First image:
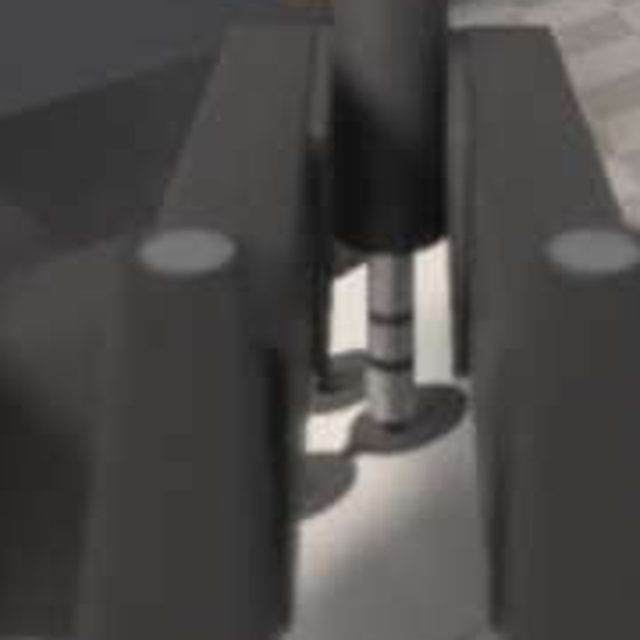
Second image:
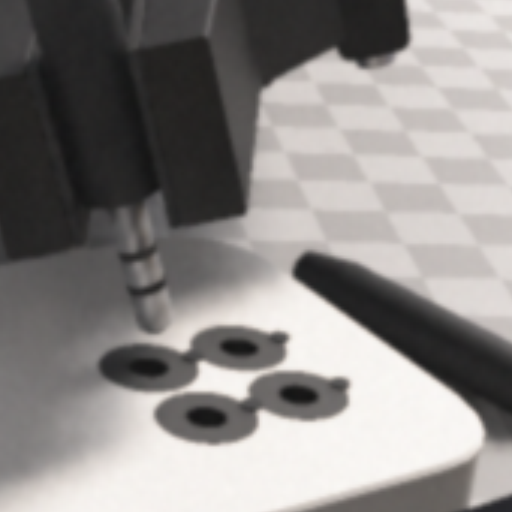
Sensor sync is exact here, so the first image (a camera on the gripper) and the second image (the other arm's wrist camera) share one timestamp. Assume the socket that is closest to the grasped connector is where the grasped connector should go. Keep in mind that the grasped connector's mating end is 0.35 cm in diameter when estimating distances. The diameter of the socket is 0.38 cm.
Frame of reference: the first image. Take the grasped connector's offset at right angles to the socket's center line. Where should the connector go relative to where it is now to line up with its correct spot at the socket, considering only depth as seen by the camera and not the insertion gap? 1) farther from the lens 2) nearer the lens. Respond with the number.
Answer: 1
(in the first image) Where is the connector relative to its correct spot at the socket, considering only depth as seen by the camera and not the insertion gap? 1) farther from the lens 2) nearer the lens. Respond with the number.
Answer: 2
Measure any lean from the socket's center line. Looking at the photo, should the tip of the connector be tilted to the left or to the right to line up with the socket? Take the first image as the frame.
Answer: To the right.
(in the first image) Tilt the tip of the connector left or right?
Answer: Right
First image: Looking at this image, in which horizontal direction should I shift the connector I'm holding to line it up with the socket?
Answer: To the right.
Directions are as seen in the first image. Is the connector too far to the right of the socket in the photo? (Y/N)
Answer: N
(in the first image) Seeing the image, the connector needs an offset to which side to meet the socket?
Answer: The right
